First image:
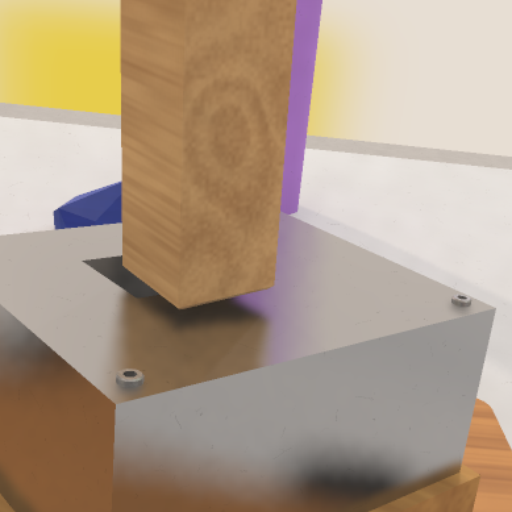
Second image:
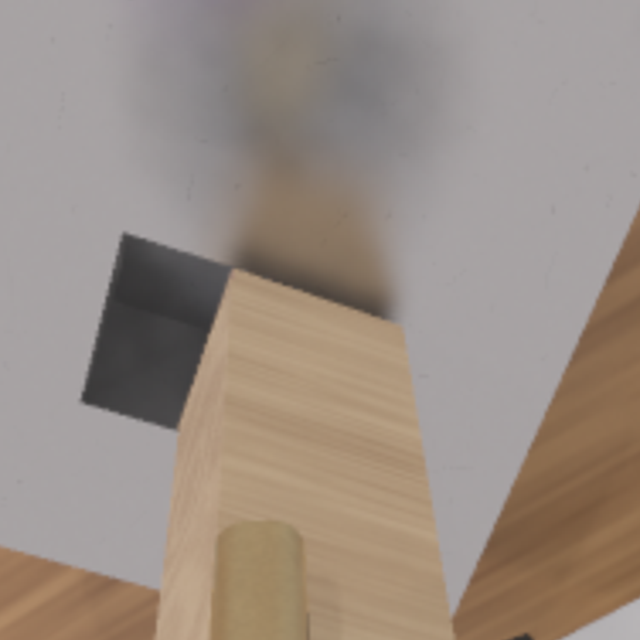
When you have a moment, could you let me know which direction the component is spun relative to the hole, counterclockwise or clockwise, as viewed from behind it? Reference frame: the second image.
Clockwise
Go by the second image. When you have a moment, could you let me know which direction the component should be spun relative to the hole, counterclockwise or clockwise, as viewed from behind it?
Counterclockwise
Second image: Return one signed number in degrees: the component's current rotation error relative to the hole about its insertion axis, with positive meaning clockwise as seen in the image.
2.0
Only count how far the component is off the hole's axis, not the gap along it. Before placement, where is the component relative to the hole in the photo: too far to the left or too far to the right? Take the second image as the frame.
It's too far to the right.
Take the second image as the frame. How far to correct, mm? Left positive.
12.9 mm
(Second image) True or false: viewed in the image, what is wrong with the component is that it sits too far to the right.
True
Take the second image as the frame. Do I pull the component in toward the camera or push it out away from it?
Pull it in toward the camera, 1.1 mm.
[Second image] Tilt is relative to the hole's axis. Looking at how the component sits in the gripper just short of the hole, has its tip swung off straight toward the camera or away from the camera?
Its tip has swung 4.3° toward the camera.
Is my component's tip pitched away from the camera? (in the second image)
No.
